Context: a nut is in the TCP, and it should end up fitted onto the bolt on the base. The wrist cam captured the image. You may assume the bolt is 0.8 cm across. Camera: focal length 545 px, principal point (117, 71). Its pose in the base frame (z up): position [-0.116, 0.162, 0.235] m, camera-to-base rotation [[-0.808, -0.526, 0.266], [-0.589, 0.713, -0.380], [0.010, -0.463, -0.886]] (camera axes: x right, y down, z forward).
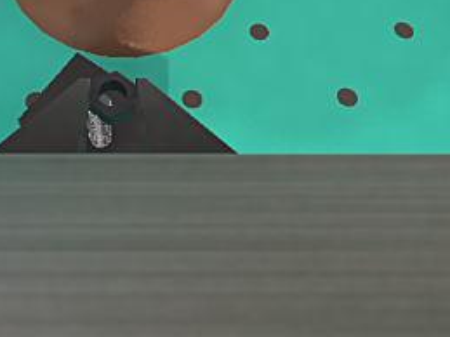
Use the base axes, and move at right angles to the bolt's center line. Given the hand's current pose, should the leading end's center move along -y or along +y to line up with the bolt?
+y
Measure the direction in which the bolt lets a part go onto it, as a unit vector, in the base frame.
[0.00, 0.00, -1.00]
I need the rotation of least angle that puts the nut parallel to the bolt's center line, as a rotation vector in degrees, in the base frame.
[0, 0, 0]
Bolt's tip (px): (98, 104)
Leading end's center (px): (112, 102)
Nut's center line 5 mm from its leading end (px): (112, 95)
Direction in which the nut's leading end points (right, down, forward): [-0.01, 0.46, 0.89]
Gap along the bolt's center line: 2 mm
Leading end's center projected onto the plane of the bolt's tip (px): (112, 106)
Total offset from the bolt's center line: 4 mm
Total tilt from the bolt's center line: 0°
